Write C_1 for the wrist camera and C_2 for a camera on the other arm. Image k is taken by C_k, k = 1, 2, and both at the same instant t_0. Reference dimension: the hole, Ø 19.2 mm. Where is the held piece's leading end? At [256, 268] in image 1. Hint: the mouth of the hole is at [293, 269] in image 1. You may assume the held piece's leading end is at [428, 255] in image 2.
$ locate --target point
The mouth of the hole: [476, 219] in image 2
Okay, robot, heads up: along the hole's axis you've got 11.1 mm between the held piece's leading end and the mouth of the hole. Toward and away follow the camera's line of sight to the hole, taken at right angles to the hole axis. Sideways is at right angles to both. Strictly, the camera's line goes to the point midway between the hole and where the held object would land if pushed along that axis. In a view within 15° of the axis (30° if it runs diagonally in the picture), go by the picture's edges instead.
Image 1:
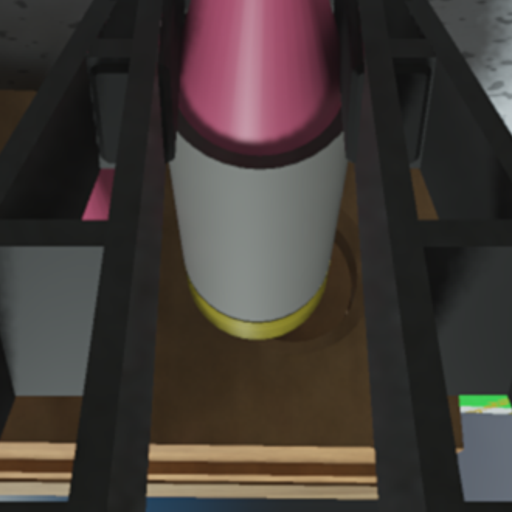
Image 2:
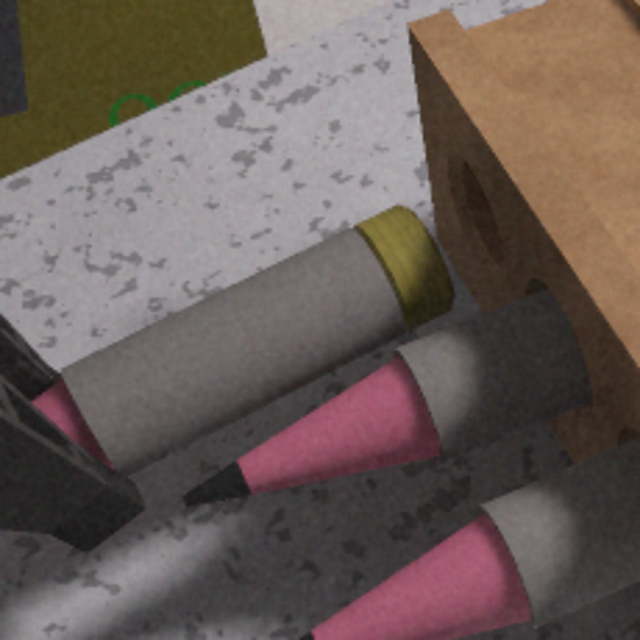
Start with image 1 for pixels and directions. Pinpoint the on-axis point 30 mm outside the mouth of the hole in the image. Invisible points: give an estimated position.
[324, 204]

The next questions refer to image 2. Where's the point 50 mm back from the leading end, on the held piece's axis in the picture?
[142, 399]

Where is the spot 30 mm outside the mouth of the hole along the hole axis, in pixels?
[308, 283]

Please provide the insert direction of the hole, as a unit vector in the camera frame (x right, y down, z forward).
[0.90, -0.39, 0.20]

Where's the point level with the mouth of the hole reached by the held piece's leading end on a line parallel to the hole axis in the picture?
[490, 231]

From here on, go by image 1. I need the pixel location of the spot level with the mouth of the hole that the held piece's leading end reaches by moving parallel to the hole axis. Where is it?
[249, 289]

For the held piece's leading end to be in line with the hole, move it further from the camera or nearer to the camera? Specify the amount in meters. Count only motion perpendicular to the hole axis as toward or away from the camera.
Further, 0.005 m

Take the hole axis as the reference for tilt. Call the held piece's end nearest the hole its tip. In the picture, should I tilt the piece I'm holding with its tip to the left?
Yes

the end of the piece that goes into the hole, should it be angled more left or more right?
left

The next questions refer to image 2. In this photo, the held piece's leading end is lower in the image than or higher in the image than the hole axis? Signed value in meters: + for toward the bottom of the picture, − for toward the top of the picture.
+0.003

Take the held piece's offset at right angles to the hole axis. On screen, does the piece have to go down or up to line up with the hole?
Up

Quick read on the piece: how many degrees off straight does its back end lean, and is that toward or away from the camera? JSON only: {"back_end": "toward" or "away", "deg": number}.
{"back_end": "toward", "deg": 2}

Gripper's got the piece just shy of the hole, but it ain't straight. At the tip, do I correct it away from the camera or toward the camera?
Toward
